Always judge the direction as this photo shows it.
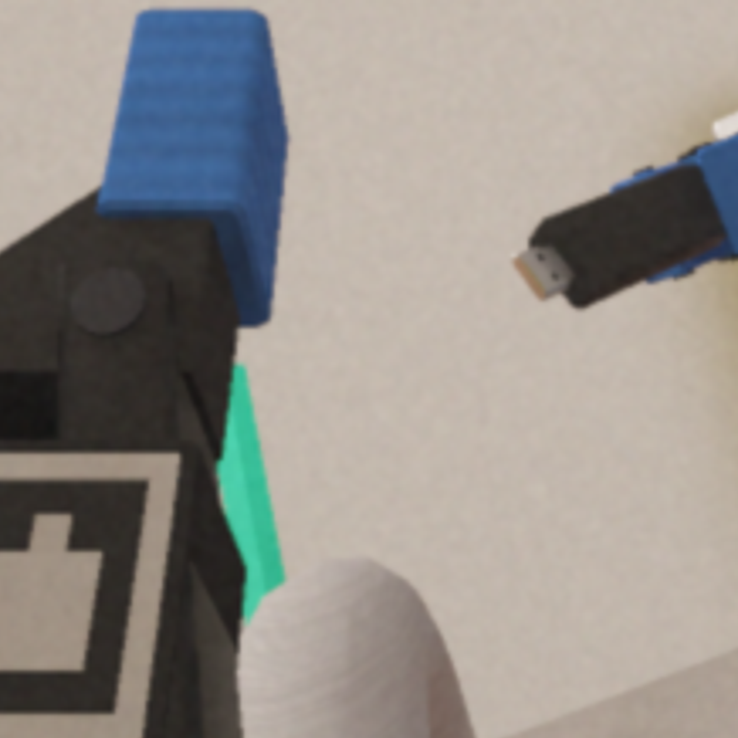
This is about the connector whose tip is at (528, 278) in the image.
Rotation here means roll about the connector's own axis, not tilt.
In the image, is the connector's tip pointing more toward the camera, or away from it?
toward
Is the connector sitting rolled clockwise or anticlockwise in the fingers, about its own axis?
anticlockwise
